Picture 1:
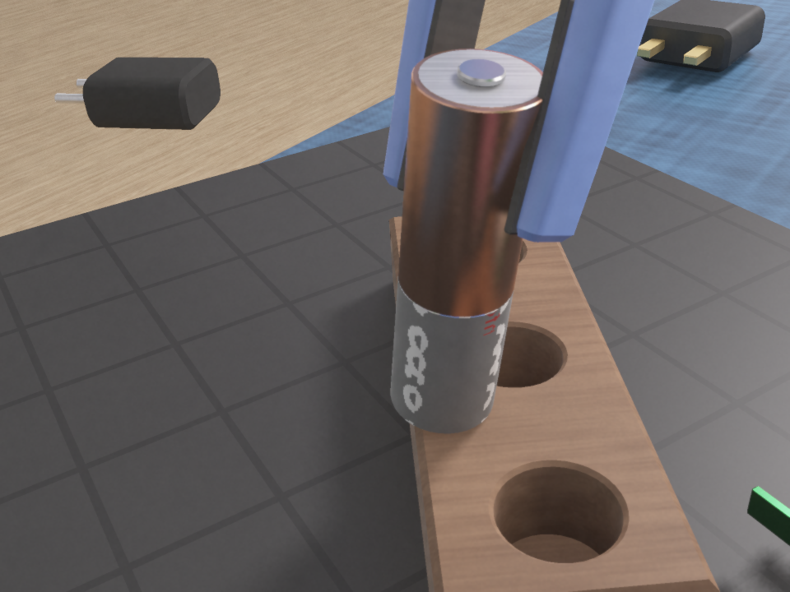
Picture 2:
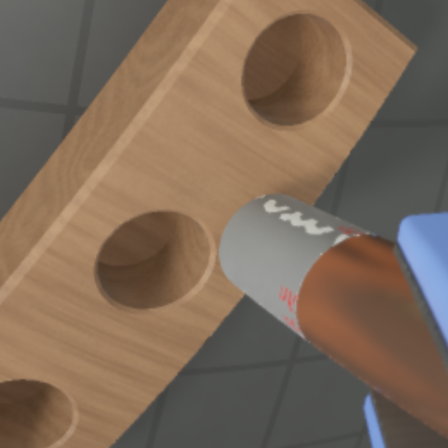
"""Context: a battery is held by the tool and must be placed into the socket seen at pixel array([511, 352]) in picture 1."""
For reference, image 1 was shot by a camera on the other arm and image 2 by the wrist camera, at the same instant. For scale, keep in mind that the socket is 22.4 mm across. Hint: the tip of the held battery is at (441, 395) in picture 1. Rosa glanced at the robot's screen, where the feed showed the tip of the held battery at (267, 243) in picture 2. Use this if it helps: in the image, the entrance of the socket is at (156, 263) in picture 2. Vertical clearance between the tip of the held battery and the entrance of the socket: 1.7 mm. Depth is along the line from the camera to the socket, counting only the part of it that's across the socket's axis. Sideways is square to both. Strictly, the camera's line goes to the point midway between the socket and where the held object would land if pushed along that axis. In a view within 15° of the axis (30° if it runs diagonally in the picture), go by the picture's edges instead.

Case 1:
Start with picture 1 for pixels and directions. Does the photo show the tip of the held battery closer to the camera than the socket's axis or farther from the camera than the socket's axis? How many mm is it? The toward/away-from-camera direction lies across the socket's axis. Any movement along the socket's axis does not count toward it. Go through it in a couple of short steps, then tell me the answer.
Picture 1: leading end at (441, 395), socket at (511, 352)
Picture 2: leading end at (267, 243), socket at (156, 263)
Let g be the gap along the axis, d the offset away from picture 1's camera, and s the offset to the right in picture 1
s ≈ -14.7 mm
In picture 1 it looks -9.0 mm out along the axis: 0.8 g + 0.6 d + 0.03 s = -9.0
In picture 2 it looks 20.1 mm across the axis (right is positive): -0.96 d - 0.28 s = 20.1
Solving: g = 1.8 mm, d = -16.7 mm
Answer: 16.7 mm closer
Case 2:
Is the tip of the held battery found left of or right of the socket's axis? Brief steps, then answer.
Leading end at (441, 395), socket at (511, 352)
Gap along the axis ≈ 1.7 mm
Pushed straight in, it lands at (442, 401)
Its miss has a component of 69.6 px left
Scale that way ≈ 4.75 px/mm
Offset = 69.6 / 4.75 = 14.7 mm
Answer: left
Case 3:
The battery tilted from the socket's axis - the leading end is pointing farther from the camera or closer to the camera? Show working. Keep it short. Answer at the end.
If it were straight, the battery would be seen about 50° from end-on
It's seen about 43° from end-on
Its tail end leans 50 - 43 = 7° closer to the camera, so its leading end points farther from the camera
Answer: farther
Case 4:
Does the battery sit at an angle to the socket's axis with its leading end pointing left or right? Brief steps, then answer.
Leading end at (441, 395)
50 mm back along its center line: (467, 188)
If it were straight, that would be at (434, 169)
The difference has a component of 33.7 px right
At about 5.93 px/mm, that's 33.7 / 5.93 = 5.7 mm
Its tail end leans asin(5.7 / 50) = 7° that way, so its leading end points left
Answer: left
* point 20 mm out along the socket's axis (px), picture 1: (513, 275)
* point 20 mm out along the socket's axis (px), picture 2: (194, 318)
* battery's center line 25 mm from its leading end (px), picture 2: (334, 283)
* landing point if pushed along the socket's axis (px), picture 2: (263, 239)
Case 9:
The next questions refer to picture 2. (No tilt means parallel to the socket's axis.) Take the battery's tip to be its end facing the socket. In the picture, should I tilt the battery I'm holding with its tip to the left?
No
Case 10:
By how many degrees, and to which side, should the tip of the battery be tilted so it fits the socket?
6° to the right
